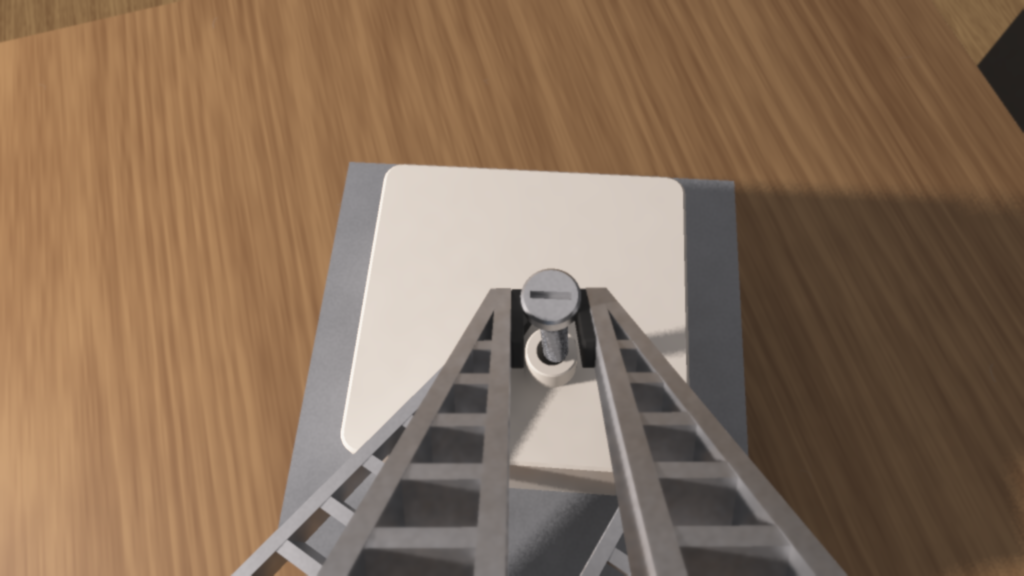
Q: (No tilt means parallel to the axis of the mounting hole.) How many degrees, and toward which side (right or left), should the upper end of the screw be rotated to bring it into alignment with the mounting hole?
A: 3° to the right

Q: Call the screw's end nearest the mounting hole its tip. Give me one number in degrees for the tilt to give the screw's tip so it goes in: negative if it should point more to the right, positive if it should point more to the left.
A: +3°

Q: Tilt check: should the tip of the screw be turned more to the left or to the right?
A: left

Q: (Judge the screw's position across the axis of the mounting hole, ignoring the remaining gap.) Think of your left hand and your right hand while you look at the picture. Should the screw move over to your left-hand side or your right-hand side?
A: It should move over to the left-hand side.

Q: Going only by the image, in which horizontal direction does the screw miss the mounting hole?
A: Rightward

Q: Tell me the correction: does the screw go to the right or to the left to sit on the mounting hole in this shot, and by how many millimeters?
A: To the left, 1 millimeter

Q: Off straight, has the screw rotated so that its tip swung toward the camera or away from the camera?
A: Away from the camera

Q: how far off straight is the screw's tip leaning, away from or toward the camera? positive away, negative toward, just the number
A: +3°
